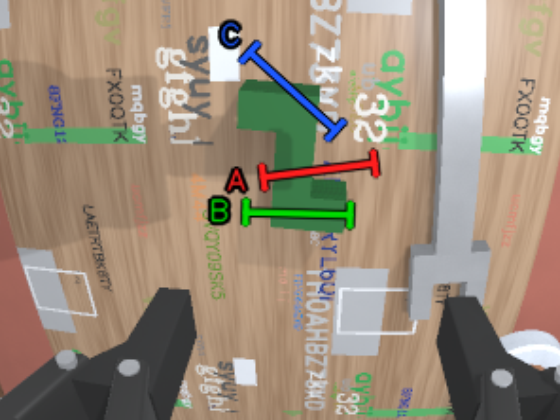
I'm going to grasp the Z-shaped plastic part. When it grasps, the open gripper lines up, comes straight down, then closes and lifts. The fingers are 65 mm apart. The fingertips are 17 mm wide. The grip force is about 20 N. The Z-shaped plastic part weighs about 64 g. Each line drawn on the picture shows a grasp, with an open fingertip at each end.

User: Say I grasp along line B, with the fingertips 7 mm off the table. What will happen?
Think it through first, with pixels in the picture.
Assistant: Open fingertips: [245, 212] and [350, 215]
Way in: clear.
The fingers overlap it by 21 mm from their tips.
Width at the pads: 43 mm
Once gripped, the pads press on it about 5° from head-on.
Weight: about 64 g
Center of mass: [295, 156], 39 mm horizontally from the middle of where it's gripped
The pads can hold that.
Answer: It's held firmly, and lifts cleanly.
